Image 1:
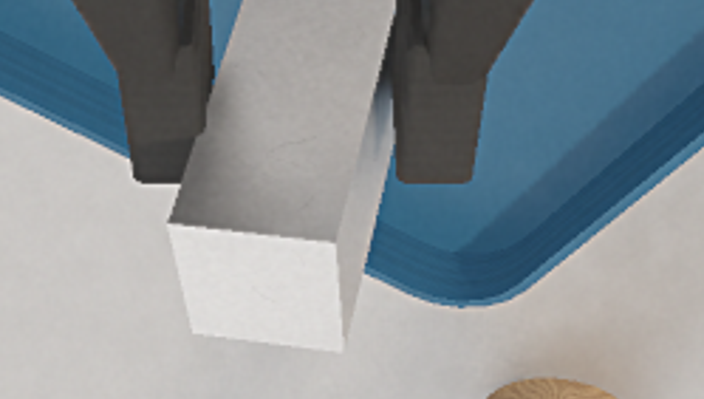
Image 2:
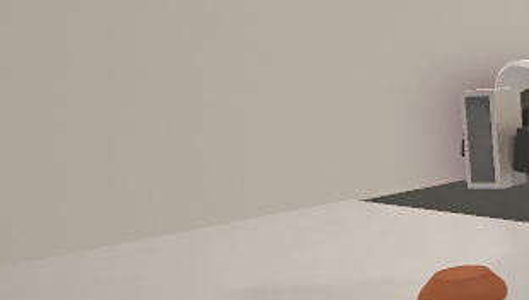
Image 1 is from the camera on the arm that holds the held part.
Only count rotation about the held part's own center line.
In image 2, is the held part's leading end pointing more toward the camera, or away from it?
Toward
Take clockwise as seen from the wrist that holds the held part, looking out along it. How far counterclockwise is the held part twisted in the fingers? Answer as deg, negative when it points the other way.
-12
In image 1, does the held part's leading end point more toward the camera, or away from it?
Away
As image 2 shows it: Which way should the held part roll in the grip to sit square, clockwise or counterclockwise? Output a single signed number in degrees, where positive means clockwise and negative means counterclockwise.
12
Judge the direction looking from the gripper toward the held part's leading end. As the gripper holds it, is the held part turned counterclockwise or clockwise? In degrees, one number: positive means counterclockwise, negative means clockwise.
-12
